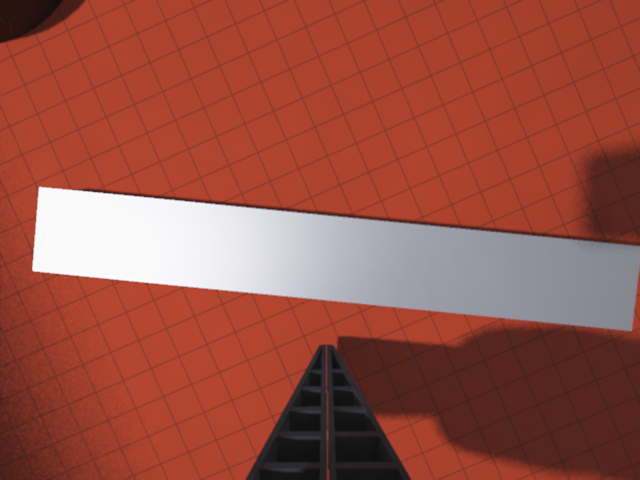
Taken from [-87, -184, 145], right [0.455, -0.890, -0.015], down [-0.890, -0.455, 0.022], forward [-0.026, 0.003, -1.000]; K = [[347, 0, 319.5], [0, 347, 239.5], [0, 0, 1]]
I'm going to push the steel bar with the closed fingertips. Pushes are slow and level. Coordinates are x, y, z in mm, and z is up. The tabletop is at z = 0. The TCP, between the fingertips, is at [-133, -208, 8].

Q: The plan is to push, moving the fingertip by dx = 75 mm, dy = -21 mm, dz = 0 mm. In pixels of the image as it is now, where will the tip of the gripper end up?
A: [460, 217]

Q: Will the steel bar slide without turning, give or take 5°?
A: No

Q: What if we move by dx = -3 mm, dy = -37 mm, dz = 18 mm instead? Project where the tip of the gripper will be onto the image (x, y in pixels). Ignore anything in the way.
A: [418, 438]
